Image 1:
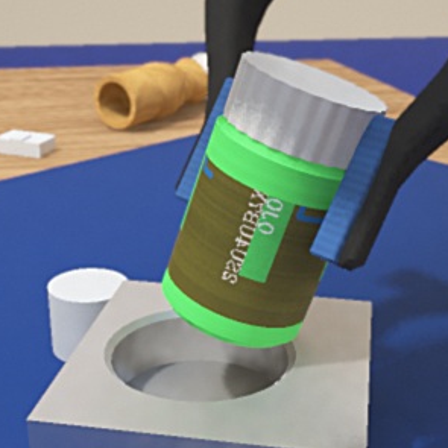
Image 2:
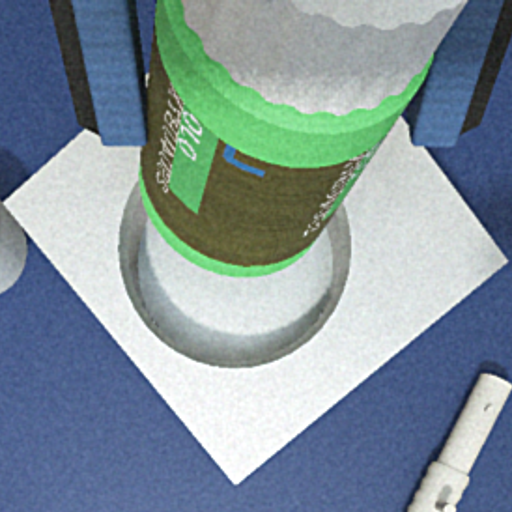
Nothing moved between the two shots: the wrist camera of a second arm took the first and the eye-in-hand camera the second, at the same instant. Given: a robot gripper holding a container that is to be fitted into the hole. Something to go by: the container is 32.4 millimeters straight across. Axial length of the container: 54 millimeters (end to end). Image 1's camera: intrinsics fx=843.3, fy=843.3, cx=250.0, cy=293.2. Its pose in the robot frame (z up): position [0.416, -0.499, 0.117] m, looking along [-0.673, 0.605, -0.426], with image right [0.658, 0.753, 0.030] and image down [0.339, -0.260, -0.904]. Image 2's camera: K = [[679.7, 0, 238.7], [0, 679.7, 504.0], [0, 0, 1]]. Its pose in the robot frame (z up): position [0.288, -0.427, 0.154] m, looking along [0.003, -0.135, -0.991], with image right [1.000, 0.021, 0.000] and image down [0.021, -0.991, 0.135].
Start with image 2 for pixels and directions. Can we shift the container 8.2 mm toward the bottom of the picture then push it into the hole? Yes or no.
No. Tilt the container's back end 11.8° to the left and 12.7° toward the bottom of the picture, pivoting on its bottom. Then make that move, and slide it straight in.
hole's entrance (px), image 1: (200,350)
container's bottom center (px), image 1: (228,312)
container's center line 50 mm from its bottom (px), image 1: (308,101)
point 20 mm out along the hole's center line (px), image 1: (200,267)
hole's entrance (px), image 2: (234,250)
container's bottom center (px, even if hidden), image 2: (234,190)
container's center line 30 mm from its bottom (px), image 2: (280,63)
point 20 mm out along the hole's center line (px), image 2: (233,219)
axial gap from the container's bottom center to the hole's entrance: 6.8 mm
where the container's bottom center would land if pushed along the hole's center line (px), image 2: (234,202)
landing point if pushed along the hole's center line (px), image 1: (228,338)
